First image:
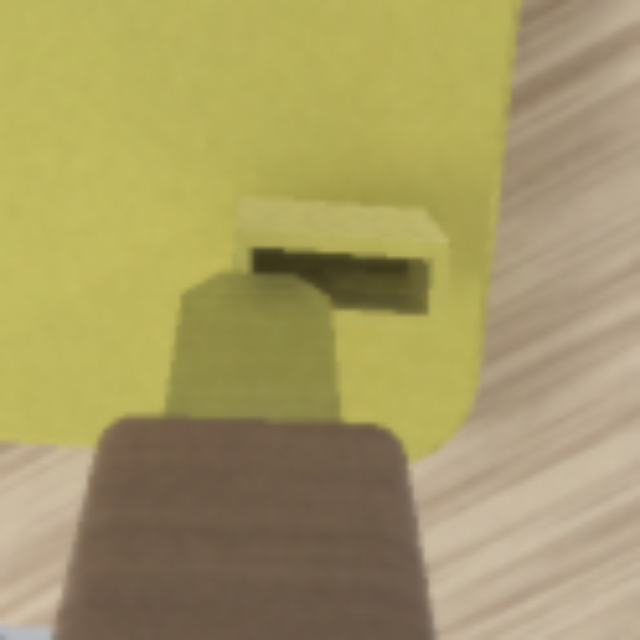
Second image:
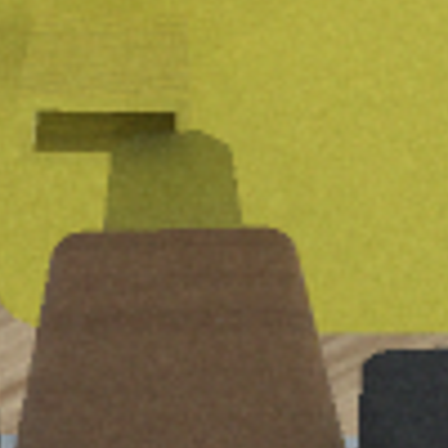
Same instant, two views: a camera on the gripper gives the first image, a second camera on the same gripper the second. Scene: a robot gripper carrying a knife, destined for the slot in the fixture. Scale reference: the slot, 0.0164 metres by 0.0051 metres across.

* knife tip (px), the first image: (257, 276)
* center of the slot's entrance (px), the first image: (339, 281)
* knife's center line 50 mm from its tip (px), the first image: (249, 500)
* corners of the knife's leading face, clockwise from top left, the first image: (220, 271), (293, 273), (293, 282), (220, 280)
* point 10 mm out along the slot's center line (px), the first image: (344, 298)
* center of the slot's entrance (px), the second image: (104, 132)
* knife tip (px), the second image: (170, 134)
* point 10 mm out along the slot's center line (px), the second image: (102, 169)
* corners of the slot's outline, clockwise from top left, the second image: (31, 110), (177, 112), (176, 153), (32, 151)
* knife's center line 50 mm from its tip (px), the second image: (174, 292)
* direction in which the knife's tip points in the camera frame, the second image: [-0.01, -0.19, 0.98]
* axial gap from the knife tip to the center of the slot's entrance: 0.6 mm
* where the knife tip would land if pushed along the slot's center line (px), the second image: (170, 132)
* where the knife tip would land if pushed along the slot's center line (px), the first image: (257, 275)
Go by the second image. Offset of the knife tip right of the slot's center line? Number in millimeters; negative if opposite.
7.5
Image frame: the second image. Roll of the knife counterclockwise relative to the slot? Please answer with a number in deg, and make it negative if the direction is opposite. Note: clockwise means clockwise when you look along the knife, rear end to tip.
2
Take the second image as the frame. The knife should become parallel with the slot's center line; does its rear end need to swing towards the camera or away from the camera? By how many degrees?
away, 9°
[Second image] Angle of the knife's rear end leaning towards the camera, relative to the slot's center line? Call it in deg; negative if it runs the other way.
9
